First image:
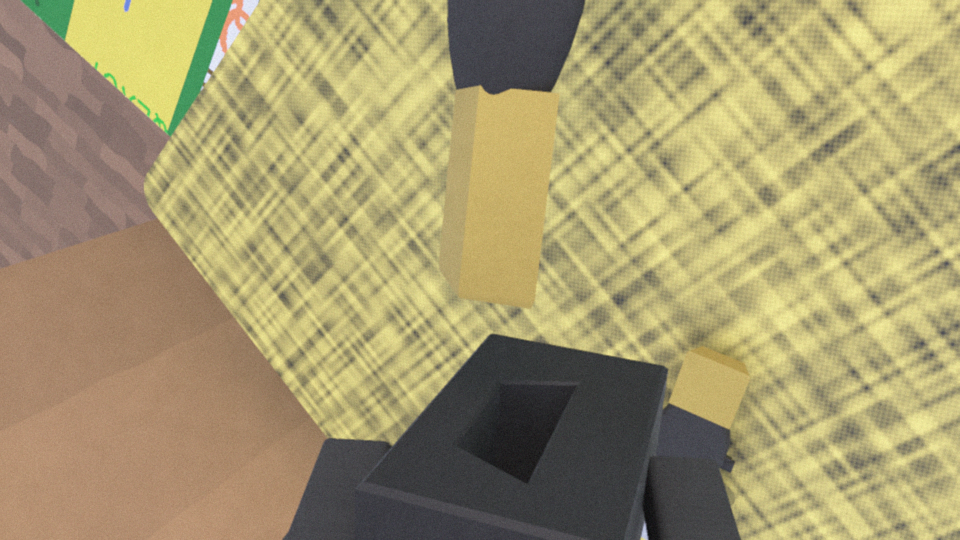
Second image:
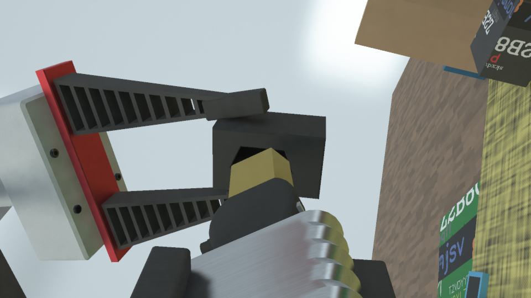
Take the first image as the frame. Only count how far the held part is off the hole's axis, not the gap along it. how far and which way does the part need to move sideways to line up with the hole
6.8 mm right
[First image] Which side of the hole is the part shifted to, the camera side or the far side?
The far side, 1.8 mm.
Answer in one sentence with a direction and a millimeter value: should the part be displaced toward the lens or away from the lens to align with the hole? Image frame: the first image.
It should be displaced 1.8 mm toward the lens.
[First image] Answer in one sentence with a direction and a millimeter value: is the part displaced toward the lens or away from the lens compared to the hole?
It is displaced 1.8 mm away from the lens.
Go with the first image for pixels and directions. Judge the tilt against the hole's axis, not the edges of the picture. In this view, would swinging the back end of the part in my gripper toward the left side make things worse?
No
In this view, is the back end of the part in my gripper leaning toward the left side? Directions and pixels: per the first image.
No
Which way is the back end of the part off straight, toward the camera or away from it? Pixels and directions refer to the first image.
Away from the camera, by 8.6°.
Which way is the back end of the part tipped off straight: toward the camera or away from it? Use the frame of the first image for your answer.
The back end is tipped away from the camera.
